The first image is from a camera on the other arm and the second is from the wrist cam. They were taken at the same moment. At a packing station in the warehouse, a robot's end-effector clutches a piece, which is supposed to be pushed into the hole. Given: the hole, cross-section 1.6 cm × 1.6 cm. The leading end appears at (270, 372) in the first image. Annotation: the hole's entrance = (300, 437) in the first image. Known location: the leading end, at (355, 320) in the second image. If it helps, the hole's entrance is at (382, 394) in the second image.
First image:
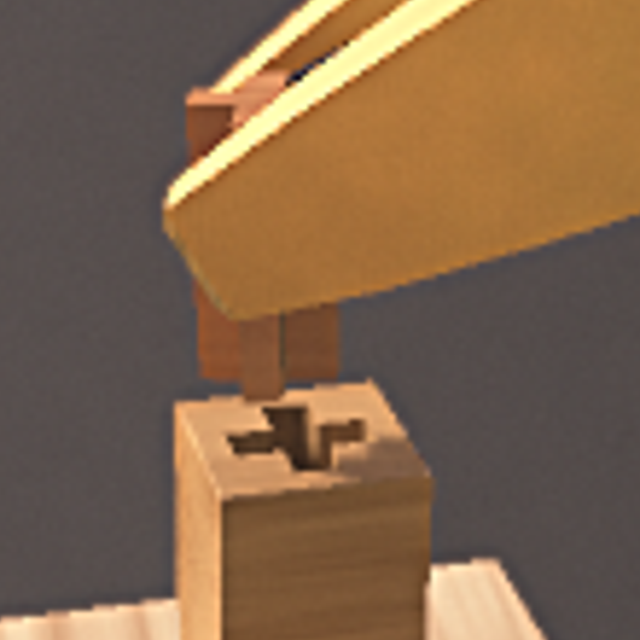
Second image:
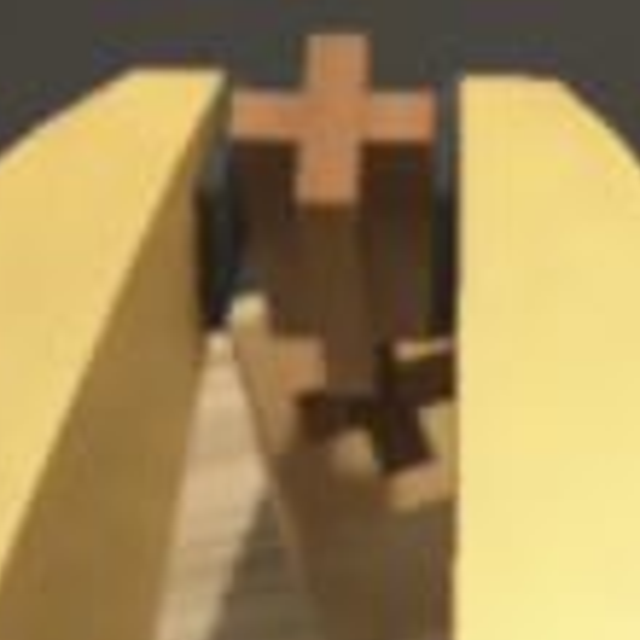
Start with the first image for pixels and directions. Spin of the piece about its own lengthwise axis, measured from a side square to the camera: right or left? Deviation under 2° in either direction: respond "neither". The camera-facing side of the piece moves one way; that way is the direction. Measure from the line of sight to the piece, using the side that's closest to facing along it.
left
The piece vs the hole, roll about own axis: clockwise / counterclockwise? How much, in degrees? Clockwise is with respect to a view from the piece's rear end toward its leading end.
20° clockwise
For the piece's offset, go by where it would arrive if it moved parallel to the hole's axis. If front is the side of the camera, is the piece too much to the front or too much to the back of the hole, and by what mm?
Too much to the front, 1.9 mm.
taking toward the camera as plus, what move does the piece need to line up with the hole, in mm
-1.9 mm
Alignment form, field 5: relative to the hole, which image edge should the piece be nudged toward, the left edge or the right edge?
Right edge
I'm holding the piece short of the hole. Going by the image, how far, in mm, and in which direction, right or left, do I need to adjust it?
3.3 mm, right
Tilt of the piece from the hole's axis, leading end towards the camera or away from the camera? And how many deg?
1° away
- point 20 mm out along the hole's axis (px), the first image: (301, 270)
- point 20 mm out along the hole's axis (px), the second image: (374, 293)
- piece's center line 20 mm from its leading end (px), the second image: (340, 198)
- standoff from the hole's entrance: 8.9 mm
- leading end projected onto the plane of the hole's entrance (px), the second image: (359, 363)
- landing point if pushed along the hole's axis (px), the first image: (270, 445)
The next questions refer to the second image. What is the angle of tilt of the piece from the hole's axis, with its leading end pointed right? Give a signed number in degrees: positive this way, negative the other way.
0
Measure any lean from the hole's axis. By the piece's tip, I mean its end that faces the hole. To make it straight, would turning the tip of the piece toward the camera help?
No
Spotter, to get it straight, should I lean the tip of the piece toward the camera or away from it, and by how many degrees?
Away from the camera, 2°
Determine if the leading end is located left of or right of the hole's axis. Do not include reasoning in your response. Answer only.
left
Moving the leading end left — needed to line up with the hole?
no
